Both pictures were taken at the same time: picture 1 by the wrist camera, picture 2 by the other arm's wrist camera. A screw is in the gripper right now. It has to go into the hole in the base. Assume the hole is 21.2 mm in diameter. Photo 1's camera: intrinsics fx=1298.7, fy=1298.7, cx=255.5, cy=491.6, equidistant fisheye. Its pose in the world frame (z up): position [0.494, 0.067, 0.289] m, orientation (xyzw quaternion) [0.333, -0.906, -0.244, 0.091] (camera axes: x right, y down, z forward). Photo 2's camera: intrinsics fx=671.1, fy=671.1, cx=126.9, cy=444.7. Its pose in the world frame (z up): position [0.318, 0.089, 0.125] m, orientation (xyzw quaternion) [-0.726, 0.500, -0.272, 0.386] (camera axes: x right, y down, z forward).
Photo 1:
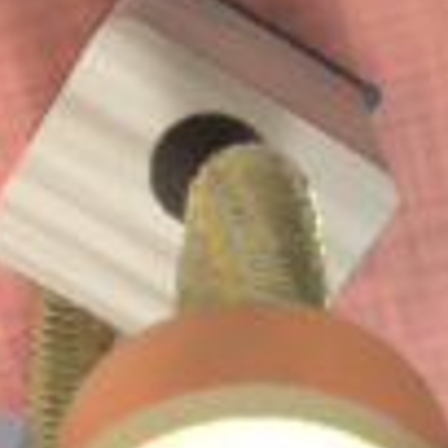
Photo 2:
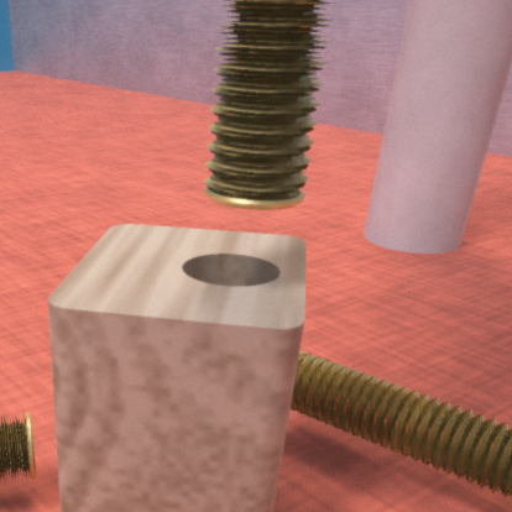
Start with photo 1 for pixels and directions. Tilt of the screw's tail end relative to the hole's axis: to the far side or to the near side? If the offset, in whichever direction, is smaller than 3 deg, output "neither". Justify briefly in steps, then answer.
If it were straight, the screw would be seen about 17° from end-on
It's seen about 17° from end-on
Its tail end leans 17 - 17 = 0°
So: neither
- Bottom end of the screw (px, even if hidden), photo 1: (250, 202)
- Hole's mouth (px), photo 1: (210, 172)
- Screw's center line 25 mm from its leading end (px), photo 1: (251, 253)
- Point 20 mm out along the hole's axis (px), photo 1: (207, 207)
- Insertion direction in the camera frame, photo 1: [0.00, -0.50, 0.86]
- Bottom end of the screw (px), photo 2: (253, 197)
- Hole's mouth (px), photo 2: (230, 269)
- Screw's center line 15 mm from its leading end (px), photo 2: (263, 113)
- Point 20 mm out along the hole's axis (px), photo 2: (240, 171)
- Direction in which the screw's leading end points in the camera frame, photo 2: [-0.02, 0.83, 0.55]
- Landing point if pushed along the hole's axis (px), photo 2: (244, 279)
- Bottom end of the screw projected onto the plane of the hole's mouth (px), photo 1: (250, 173)
